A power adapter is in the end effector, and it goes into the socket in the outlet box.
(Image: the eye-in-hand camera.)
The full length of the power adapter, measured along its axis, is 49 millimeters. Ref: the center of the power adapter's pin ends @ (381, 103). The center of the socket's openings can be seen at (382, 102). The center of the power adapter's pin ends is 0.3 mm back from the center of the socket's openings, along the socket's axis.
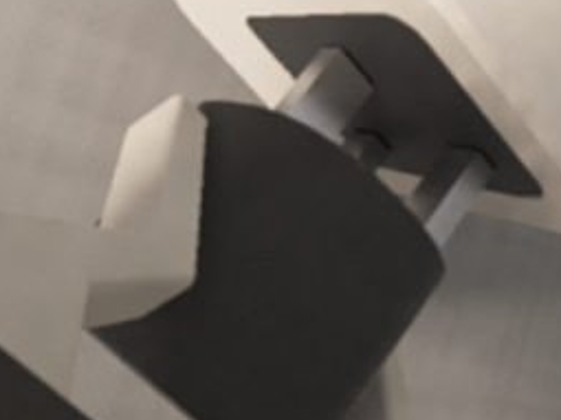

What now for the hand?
It's lined up and straight, so guide it straight in.
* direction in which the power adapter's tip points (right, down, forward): [0.62, -0.72, 0.32]
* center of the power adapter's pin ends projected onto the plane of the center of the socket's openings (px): (382, 101)
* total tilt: 0.6 degrees
